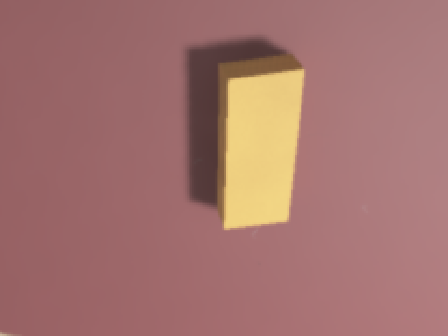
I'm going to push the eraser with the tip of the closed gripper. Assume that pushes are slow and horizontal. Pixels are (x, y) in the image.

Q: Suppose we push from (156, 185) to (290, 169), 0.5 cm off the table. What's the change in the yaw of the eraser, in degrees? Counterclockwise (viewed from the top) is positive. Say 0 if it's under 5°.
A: 46

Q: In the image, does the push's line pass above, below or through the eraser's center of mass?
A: Below it

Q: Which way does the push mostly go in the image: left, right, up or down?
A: right
